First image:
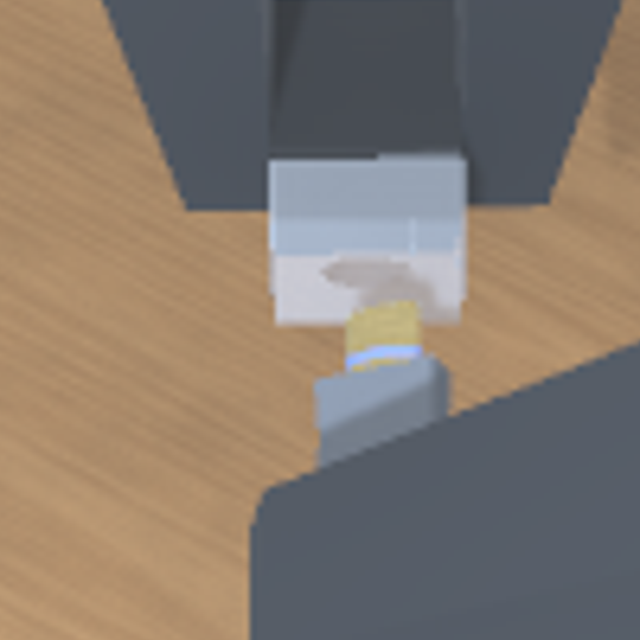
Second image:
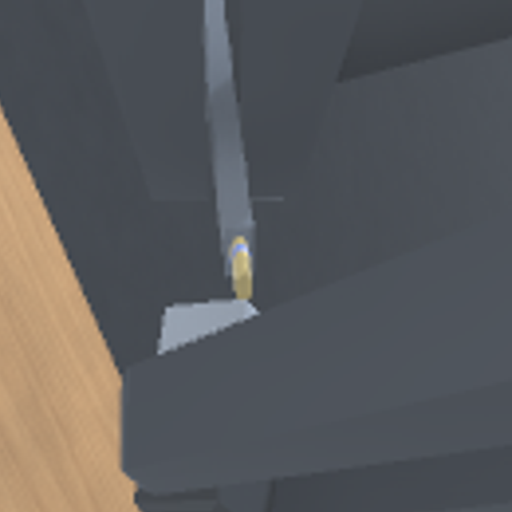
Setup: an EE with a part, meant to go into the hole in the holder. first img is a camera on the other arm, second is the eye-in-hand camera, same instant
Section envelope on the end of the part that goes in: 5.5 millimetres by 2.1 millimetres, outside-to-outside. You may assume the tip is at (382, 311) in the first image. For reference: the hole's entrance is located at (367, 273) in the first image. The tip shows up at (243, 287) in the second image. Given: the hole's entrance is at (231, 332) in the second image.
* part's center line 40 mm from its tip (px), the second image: (209, 21)
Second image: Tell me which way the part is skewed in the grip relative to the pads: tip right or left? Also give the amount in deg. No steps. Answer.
right, 5 degrees
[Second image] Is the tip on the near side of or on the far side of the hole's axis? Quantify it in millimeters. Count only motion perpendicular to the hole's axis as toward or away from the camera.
near side, 1.5 mm
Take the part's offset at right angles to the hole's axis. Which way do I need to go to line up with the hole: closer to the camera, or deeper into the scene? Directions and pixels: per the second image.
Deeper into the scene.
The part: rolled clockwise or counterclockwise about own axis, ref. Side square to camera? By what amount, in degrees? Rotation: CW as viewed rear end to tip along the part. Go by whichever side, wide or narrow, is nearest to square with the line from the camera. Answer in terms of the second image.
Unclear from this view: probably between 6 degrees clockwise and 32 degrees counterclockwise. A closer look or another angle would help.
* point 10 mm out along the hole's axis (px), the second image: (242, 253)
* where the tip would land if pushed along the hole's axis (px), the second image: (238, 327)
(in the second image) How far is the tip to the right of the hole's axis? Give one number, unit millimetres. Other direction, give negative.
0.7
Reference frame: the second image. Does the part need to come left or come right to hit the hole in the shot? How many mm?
Left, 0.7 mm
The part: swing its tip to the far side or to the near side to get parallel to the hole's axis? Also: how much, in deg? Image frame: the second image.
far side, 8 degrees
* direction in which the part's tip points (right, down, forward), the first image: [-0.01, -0.96, 0.27]
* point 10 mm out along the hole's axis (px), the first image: (369, 381)
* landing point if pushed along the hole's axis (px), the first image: (381, 259)
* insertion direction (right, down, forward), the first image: [-0.01, -0.86, 0.51]
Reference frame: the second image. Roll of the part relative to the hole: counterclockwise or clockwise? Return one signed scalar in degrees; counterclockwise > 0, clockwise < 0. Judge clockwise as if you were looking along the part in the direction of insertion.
24
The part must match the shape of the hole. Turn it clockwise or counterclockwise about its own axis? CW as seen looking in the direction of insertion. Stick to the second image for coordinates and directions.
clockwise
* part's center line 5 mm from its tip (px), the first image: (383, 378)
